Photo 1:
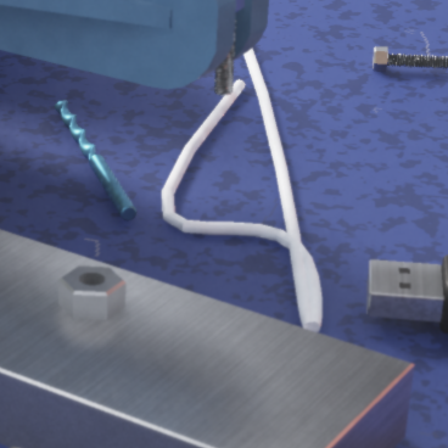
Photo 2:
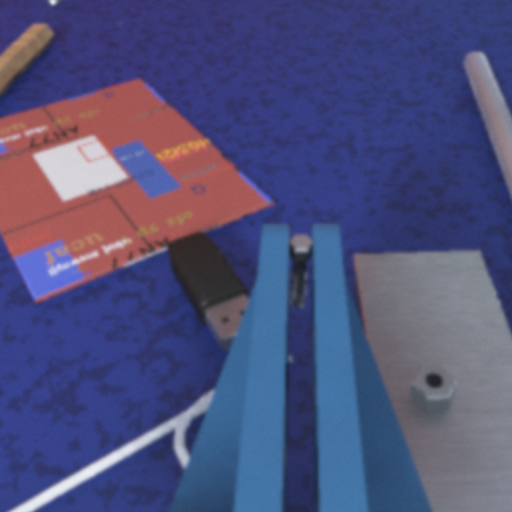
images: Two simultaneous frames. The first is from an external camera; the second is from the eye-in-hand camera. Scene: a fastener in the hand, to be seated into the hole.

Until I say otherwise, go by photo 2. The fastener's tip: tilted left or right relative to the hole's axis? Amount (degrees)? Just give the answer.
left, 3°
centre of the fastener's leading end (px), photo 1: (223, 92)
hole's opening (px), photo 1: (92, 278)
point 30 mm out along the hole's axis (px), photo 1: (95, 90)
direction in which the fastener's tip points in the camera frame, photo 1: [0.01, 0.83, 0.56]
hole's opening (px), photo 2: (434, 380)
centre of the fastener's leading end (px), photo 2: (297, 303)
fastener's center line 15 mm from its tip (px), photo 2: (300, 249)
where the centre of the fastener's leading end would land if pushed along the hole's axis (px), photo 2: (297, 371)
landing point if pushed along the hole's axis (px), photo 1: (216, 213)
